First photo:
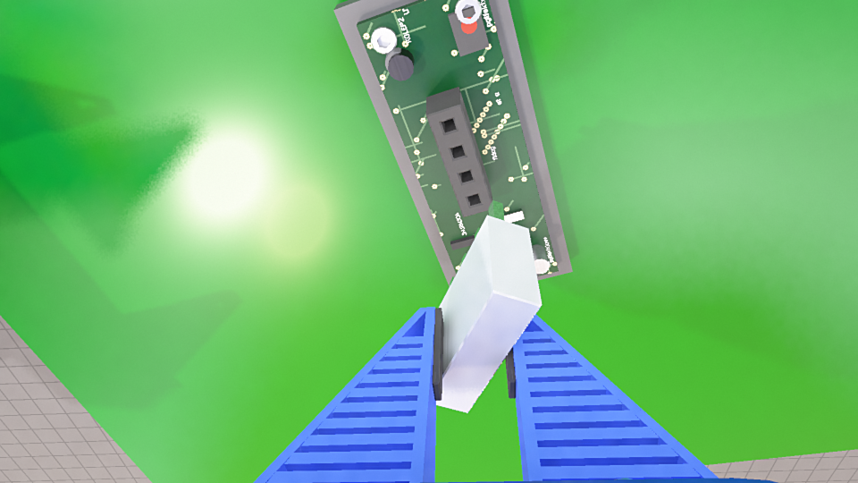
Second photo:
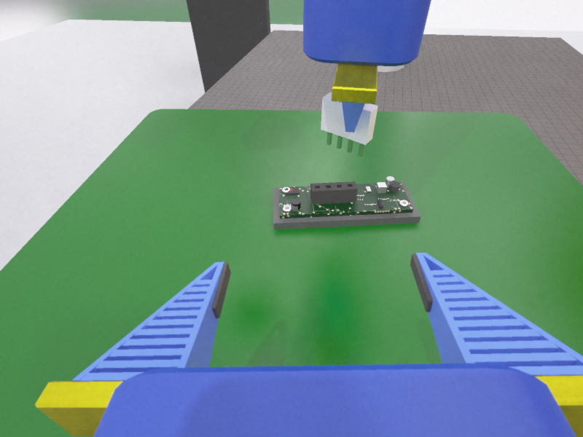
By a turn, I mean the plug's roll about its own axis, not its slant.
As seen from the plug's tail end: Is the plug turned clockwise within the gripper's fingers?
Yes

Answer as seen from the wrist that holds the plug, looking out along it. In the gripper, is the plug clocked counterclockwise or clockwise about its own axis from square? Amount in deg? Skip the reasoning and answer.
26 deg clockwise

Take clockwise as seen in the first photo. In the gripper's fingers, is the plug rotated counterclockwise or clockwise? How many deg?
26 deg clockwise

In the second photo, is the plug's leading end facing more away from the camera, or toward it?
Away
